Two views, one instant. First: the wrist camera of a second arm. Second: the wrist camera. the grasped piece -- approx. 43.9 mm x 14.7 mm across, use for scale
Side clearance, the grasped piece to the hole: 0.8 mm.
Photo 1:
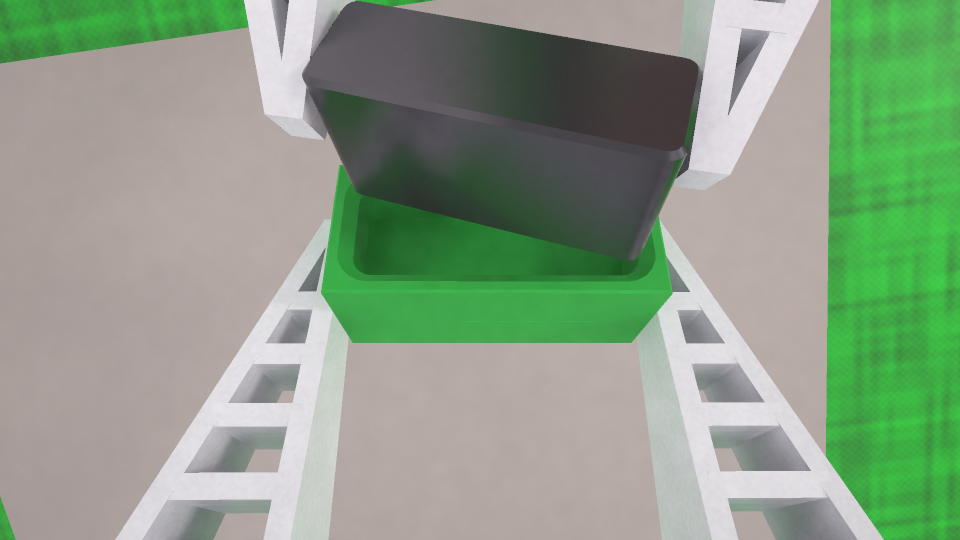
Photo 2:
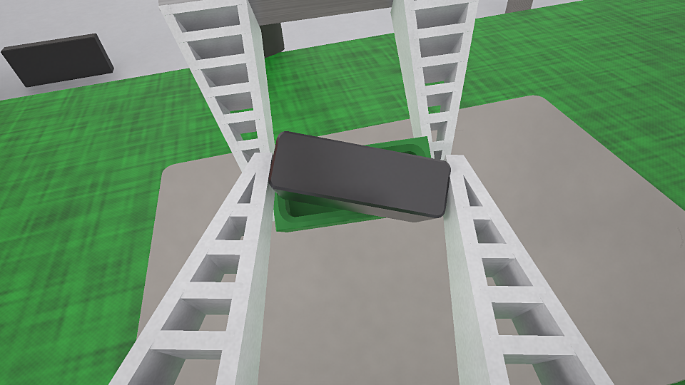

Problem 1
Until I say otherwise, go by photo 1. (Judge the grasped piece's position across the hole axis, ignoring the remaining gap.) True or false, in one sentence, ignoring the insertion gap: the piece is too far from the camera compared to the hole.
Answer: True, it is too far from the camera.

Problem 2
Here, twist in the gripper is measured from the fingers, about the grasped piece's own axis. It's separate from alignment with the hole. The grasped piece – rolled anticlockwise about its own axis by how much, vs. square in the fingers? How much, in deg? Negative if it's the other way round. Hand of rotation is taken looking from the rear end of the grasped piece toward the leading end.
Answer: -9.2

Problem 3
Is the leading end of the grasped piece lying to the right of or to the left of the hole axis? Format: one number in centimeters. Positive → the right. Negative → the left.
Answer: 0.03

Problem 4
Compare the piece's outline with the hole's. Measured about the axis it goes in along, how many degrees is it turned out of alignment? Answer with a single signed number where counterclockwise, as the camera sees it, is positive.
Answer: -18.3 degrees

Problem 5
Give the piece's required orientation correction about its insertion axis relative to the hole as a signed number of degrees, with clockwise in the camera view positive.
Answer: -18.3°

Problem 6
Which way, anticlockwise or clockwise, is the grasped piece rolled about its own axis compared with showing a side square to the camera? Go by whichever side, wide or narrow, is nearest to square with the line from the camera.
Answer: Clockwise
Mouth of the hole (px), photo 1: (496, 224)
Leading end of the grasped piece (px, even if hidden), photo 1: (500, 187)
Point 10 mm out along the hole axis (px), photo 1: (499, 187)
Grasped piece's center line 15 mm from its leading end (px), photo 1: (498, 117)
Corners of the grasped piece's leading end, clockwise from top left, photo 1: (388, 126), (651, 184), (634, 261), (355, 191)
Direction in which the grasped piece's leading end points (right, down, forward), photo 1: [0.06, 0.44, 0.89]
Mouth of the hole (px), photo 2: (352, 182)
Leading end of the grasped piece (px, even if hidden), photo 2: (352, 187)
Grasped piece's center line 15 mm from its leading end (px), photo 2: (358, 179)
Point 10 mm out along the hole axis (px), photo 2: (353, 178)
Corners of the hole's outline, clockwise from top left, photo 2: (279, 168), (418, 148), (426, 197), (286, 217)
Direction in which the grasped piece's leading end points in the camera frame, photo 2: [-0.06, 0.13, 0.99]
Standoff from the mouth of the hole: 0.66 cm
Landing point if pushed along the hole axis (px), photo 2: (352, 190)
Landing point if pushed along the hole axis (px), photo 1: (499, 211)

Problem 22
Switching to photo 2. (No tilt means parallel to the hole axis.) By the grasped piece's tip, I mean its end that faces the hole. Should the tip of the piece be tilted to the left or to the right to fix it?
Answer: The tip should be tilted to the right.

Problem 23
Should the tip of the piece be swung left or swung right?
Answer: It should be swung right.

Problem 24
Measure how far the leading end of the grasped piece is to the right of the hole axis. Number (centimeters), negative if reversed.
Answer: -0.01
